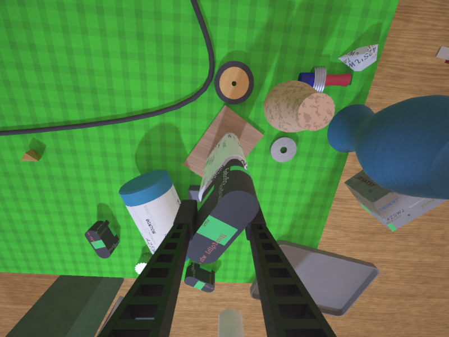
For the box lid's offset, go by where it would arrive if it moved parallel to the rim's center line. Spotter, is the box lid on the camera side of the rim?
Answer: Yes

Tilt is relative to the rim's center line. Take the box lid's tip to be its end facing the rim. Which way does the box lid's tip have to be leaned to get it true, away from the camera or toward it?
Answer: Away

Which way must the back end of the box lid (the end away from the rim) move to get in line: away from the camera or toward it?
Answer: Toward it

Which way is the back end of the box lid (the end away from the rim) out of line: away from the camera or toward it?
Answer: Away from the camera

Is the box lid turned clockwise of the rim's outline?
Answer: No.

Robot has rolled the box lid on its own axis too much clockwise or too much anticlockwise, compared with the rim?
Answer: anticlockwise

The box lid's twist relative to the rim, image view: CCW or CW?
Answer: CCW

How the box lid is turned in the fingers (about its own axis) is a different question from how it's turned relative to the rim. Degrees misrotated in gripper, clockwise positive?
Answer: +31°
